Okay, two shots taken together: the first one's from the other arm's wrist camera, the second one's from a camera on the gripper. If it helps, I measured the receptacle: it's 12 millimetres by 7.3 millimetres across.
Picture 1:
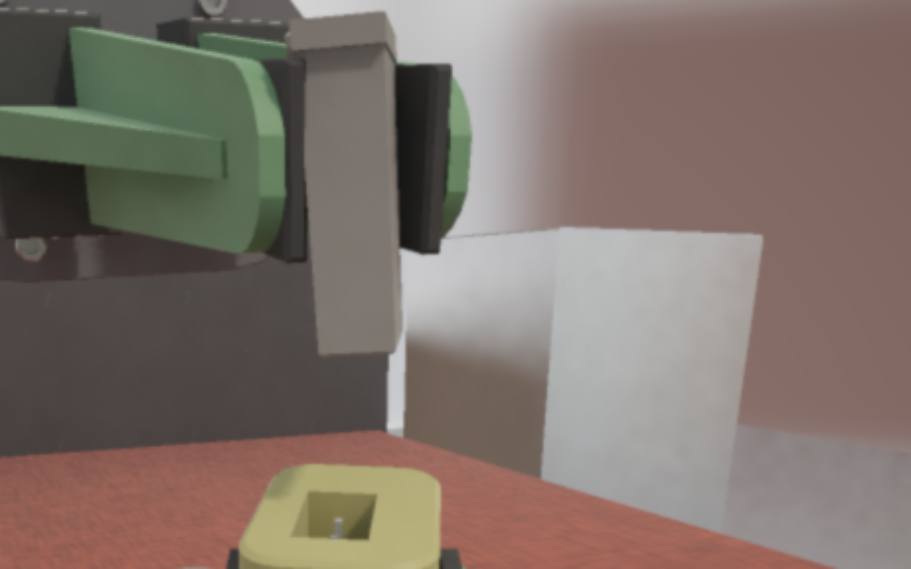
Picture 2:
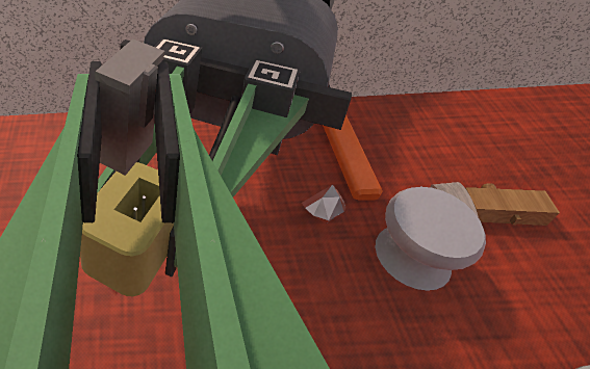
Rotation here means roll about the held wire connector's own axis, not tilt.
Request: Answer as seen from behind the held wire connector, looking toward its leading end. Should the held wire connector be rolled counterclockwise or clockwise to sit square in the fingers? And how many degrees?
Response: counterclockwise, 32°
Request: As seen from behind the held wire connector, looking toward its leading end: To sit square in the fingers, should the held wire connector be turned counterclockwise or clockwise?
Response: counterclockwise
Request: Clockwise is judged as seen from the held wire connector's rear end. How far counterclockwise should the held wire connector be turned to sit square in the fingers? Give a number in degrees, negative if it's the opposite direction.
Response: 32
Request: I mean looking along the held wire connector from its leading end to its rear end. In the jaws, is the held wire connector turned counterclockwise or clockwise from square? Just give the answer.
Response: counterclockwise
